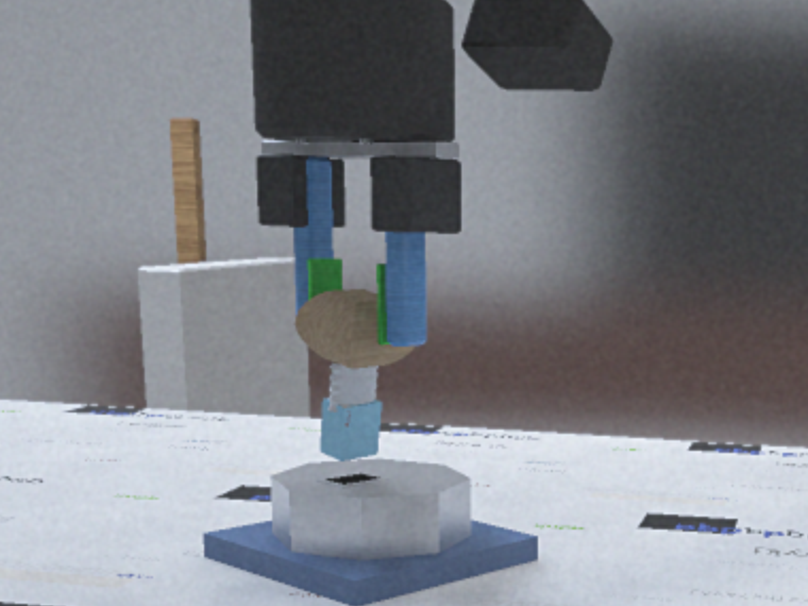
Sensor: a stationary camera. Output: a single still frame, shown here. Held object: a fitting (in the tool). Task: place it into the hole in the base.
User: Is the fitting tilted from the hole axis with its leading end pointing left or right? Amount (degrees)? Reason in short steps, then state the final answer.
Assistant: Leading end at x=348, y=453
50 mm back along its center line: x=356, y=339
If it were straight, that would be at x=346, y=335
The difference has a component of 10.7 px right
At about 2.46 px/mm, that's 10.7 / 2.46 = 4.3 mm
Its rear end leans asin(4.3 / 50) = 5° that way, so its leading end points left
Answer: left, 5°
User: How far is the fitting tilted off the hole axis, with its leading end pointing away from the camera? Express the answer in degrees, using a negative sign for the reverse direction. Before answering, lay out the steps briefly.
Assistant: If it were straight, the fitting would be seen about 79° from end-on
It's seen about 71° from end-on
Its rear end leans 79 - 71 = 8° closer to the camera, so its leading end points farther from the camera
Answer: +8
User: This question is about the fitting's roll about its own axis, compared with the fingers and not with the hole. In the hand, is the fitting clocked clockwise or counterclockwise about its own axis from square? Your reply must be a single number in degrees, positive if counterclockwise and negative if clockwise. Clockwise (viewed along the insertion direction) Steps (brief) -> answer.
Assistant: Across its leading end, its midline runs from x=330, y=456 to x=366, y=450
Square in the fingers, that would run from x=332, y=457 to x=364, y=449
So it's rolled about 6° clockwise
Answer: -6
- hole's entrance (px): x=352, y=478
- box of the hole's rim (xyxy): [323, 473, 382, 484]
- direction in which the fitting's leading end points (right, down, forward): [-0.15, 0.91, 0.38]
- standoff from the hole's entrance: 11.4 mm
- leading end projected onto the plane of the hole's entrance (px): x=349, y=479
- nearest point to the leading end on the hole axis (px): x=352, y=452
